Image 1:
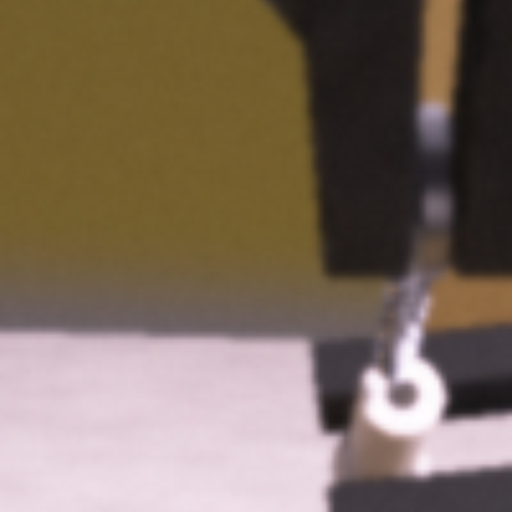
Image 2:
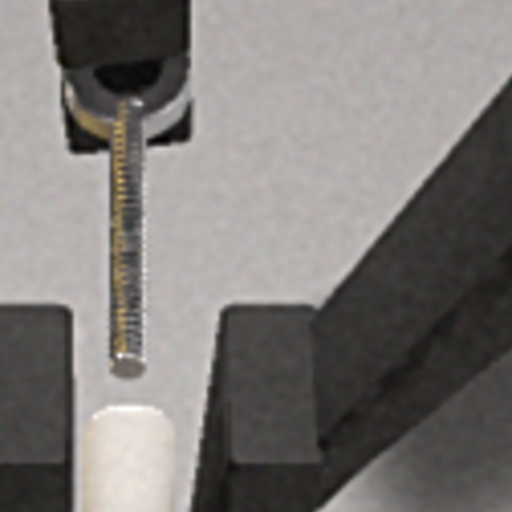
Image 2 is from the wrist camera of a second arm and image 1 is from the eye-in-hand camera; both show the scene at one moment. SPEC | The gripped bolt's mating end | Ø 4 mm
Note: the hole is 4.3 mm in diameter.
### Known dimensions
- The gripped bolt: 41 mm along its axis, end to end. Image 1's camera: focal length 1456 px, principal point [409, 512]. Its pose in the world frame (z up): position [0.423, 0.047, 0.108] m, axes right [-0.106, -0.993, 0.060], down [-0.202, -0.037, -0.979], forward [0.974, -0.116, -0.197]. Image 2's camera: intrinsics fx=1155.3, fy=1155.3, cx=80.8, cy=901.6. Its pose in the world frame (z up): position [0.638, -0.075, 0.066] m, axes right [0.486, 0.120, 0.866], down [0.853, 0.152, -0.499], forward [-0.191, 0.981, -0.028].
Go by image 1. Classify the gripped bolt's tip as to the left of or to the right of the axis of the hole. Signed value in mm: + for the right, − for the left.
-1.9
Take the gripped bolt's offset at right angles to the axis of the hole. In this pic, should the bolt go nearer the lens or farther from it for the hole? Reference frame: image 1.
Farther
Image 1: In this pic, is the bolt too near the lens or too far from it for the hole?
Too near
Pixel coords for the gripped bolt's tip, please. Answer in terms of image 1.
[391, 366]
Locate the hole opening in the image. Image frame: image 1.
[402, 394]
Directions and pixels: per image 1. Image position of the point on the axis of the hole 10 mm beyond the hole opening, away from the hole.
[413, 356]
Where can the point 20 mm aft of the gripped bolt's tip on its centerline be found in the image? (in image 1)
[410, 276]
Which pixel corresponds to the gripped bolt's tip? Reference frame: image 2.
[127, 369]
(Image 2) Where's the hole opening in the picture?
[128, 429]
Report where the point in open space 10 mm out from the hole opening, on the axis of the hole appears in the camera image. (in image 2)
[127, 336]
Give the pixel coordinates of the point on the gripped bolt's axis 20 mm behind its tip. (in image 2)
[128, 195]
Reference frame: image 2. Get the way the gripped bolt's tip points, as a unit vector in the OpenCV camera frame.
[-0.01, 0.98, -0.18]
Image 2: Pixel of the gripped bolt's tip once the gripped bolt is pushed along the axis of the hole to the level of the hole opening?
[128, 441]
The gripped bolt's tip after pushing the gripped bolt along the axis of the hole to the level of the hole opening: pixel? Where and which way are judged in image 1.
[383, 394]
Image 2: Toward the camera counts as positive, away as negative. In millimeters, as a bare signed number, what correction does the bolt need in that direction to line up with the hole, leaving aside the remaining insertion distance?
2.0
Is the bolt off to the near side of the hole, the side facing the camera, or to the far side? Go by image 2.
far
